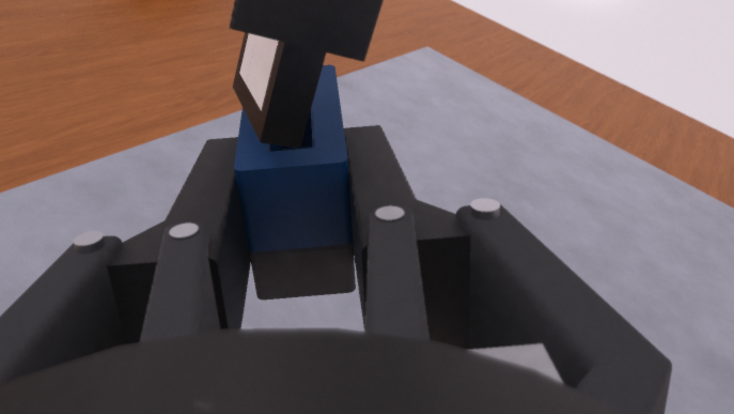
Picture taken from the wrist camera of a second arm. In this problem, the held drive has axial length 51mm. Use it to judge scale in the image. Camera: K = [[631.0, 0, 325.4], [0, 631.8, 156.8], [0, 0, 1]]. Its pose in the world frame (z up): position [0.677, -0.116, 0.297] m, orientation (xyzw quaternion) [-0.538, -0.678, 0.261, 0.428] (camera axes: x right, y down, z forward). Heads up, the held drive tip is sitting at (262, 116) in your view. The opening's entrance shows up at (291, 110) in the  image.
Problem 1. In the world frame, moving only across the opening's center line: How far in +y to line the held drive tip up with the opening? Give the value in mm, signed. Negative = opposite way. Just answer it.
4.2
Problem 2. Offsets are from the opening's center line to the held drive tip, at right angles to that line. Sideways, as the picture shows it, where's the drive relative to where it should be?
Too far left
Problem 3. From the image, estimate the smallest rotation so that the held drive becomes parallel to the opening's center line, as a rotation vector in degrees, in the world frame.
[19, 12, 4]
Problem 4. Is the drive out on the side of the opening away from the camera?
No
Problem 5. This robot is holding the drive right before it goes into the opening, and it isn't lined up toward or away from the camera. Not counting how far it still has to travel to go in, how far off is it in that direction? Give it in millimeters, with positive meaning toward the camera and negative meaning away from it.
+8.2 mm
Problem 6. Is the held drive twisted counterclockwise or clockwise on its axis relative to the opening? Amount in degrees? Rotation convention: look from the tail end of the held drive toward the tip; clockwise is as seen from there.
Counterclockwise, 13.7 degrees
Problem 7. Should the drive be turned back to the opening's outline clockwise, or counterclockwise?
clockwise
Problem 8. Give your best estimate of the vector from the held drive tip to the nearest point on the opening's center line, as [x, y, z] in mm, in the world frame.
[-9.2, 4.2, 2.0]
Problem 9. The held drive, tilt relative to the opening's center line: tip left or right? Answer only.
Left
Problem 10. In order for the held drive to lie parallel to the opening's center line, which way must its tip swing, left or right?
Right
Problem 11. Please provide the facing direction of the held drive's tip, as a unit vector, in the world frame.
[0.17, 0.04, -0.98]
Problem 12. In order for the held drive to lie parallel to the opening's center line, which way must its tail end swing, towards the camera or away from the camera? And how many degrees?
Towards, 9.3 degrees
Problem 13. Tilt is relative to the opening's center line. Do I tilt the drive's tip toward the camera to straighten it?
No.
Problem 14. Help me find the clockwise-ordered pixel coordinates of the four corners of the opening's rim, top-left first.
(273, 80), (308, 77), (312, 146), (269, 150)
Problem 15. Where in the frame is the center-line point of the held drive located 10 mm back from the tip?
(274, 70)
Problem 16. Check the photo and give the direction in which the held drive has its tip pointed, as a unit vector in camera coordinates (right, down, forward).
[-0.26, 0.90, 0.34]
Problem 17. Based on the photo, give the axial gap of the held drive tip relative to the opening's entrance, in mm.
3.8 mm
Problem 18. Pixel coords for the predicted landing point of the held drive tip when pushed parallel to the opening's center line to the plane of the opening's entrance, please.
(265, 131)
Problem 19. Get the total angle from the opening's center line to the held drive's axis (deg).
22.4 degrees
